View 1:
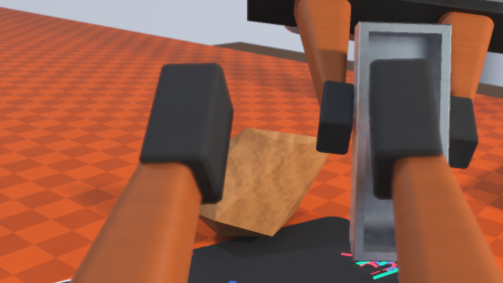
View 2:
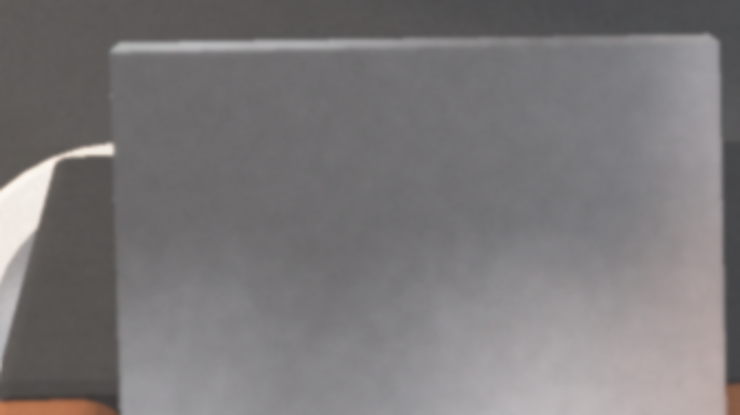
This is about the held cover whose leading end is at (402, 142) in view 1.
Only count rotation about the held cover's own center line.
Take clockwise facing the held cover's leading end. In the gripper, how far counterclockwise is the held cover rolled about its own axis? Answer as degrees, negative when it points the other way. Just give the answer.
+6
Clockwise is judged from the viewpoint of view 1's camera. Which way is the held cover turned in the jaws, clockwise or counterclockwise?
counterclockwise
